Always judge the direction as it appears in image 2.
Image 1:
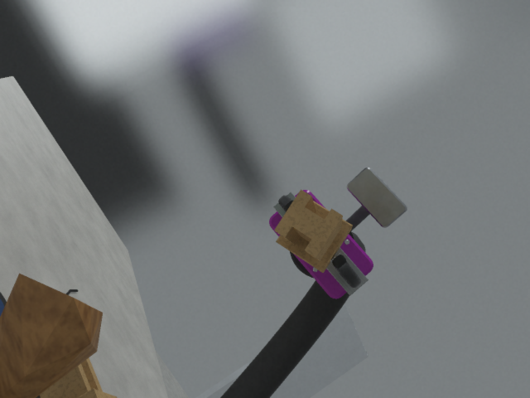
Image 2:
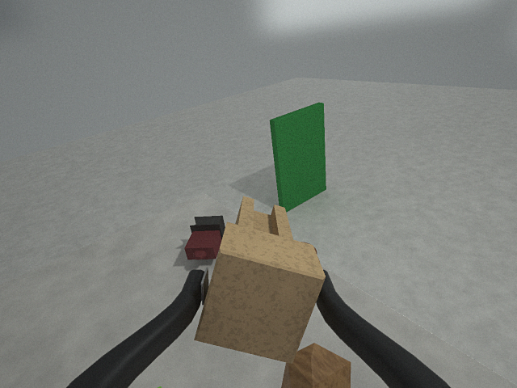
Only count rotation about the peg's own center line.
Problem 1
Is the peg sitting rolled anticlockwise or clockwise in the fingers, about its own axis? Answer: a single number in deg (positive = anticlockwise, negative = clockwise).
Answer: -16
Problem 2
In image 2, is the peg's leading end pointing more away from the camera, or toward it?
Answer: Away
